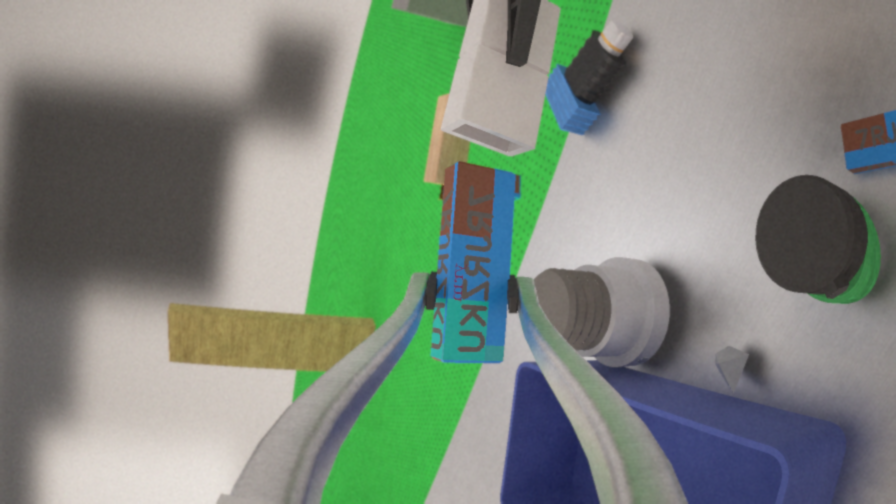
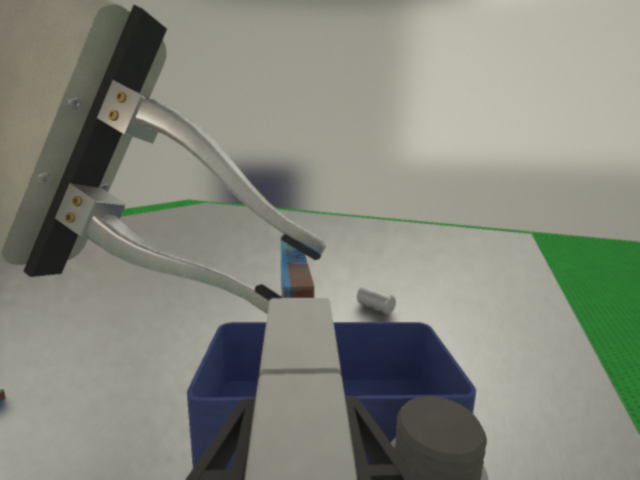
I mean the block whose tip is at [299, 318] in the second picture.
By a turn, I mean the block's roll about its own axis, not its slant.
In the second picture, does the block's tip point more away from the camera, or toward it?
toward
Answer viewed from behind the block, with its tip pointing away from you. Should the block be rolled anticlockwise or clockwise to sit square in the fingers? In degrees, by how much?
27.4° anticlockwise
